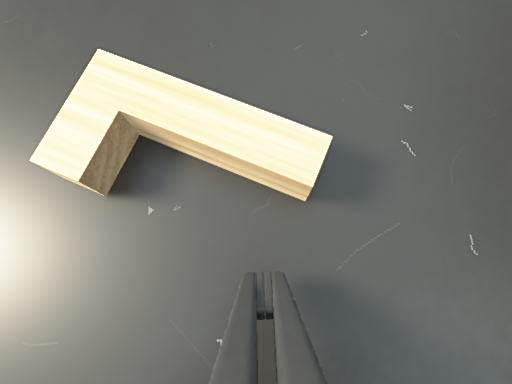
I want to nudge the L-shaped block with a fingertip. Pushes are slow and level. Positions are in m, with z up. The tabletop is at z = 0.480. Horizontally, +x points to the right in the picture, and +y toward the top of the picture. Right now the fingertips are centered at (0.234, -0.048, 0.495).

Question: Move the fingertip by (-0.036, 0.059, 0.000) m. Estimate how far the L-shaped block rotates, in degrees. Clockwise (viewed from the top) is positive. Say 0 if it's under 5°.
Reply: -14

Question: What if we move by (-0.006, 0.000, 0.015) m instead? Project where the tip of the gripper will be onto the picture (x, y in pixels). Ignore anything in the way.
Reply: (243, 274)
